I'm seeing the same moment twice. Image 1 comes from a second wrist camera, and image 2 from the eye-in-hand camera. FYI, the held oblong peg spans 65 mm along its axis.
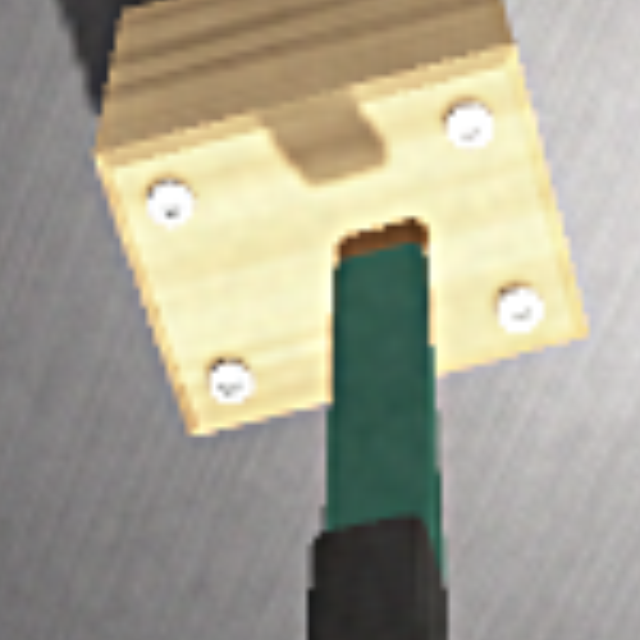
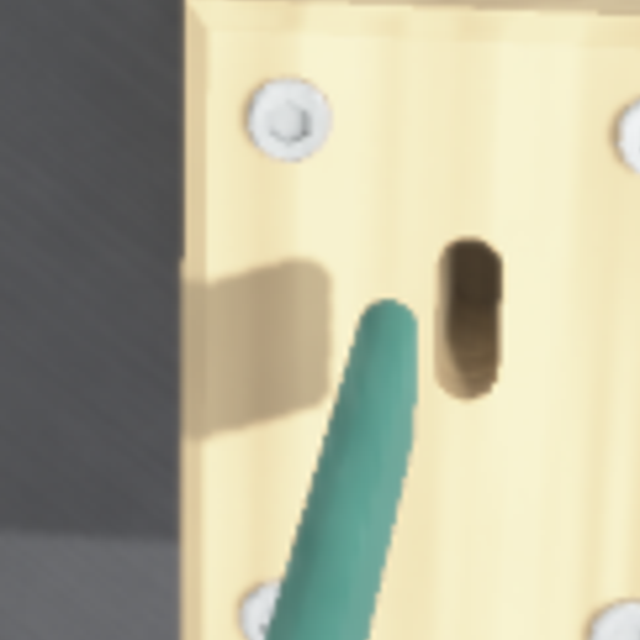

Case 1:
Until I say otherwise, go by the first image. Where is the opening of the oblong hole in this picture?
(382, 244)
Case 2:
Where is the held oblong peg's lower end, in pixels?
(380, 266)
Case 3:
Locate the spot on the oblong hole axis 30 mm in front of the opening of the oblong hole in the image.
(398, 409)
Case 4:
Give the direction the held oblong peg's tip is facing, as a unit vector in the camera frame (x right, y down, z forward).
[-0.01, -0.41, 0.91]
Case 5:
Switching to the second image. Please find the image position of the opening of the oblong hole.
(467, 320)
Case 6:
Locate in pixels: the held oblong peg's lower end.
(386, 380)
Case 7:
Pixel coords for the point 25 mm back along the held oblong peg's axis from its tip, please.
(332, 587)
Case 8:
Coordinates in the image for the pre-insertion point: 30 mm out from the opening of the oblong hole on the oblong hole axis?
(421, 526)
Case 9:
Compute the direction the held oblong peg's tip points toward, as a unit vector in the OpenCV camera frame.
[0.10, -0.40, 0.91]
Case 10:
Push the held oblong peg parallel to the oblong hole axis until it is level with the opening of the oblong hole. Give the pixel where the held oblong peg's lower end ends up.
(405, 313)
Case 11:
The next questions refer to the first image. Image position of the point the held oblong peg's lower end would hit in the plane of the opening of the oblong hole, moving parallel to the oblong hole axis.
(375, 212)
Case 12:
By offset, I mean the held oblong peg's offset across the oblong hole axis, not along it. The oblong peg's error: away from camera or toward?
Toward the camera.
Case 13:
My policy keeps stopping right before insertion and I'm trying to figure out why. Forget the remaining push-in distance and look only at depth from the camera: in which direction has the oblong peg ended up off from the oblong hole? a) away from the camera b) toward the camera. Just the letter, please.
b
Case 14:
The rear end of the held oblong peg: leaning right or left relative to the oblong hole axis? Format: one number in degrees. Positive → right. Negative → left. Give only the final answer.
-2
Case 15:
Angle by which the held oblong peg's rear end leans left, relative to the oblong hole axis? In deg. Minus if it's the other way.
2
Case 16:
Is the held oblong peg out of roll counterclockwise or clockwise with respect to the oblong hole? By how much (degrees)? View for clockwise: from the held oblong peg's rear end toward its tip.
0°
